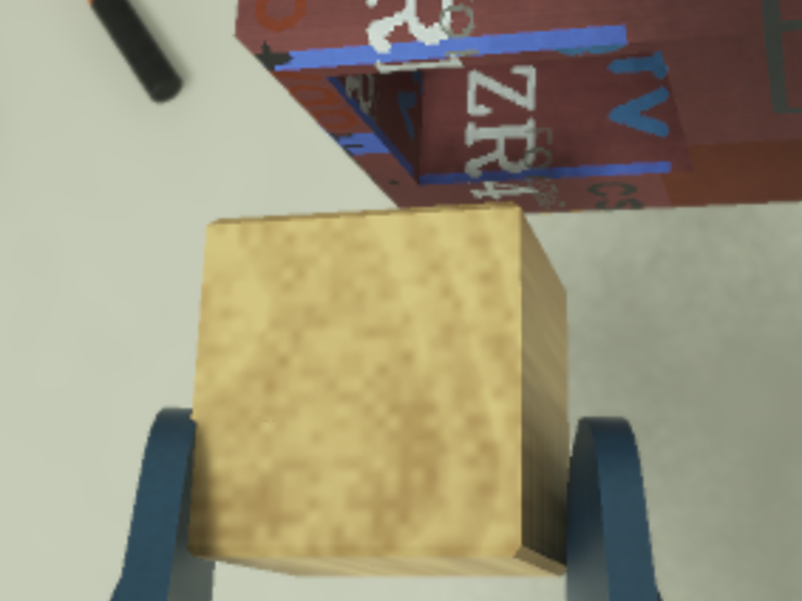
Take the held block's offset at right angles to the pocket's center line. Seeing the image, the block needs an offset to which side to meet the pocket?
The right
